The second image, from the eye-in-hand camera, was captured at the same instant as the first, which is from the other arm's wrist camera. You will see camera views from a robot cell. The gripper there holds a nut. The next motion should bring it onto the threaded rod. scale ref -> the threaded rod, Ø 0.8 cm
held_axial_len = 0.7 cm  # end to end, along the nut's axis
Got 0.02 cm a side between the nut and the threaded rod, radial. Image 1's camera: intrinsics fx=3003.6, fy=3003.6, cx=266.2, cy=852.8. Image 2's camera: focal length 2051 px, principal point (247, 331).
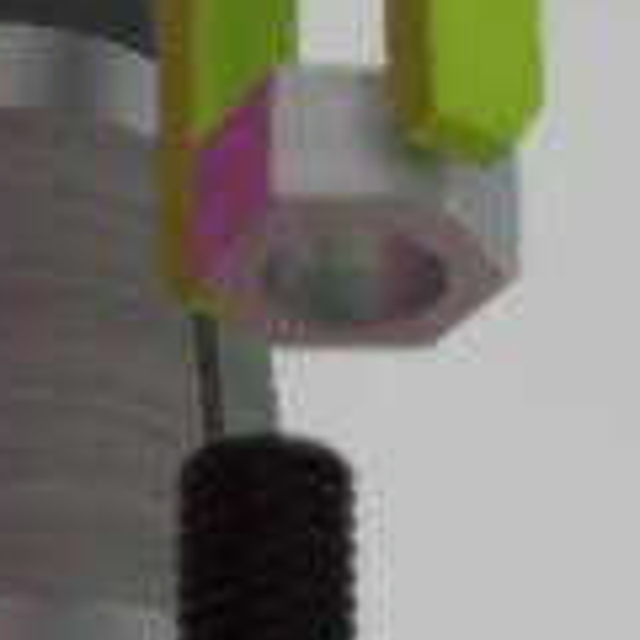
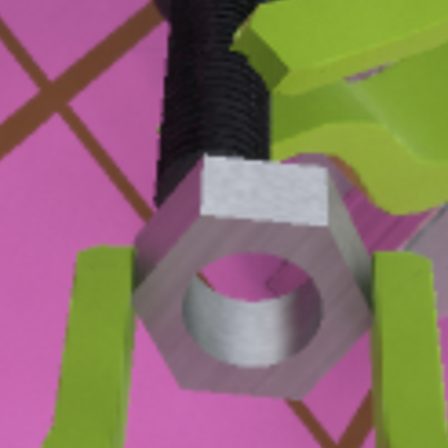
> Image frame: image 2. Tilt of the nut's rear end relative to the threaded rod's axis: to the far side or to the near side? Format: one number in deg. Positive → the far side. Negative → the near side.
0
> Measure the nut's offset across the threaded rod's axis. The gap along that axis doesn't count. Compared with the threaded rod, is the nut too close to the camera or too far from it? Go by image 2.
Too close
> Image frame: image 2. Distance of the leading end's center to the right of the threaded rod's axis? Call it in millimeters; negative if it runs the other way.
2.7
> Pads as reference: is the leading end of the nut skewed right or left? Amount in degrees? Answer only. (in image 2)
0 deg
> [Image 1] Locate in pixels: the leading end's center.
(355, 280)
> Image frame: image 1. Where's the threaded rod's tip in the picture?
(266, 472)
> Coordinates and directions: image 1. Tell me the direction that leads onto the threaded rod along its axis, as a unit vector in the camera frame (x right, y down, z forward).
[0.00, 0.94, -0.35]
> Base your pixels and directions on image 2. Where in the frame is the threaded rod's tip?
(212, 203)
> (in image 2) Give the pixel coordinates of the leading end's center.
(253, 246)
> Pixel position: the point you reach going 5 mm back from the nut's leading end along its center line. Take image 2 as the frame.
(252, 293)
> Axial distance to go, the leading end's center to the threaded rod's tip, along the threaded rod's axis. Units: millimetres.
9.3 mm
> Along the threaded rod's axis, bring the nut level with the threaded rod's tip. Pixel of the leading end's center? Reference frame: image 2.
(254, 167)
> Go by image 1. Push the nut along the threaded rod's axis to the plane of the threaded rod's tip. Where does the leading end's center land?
(357, 465)
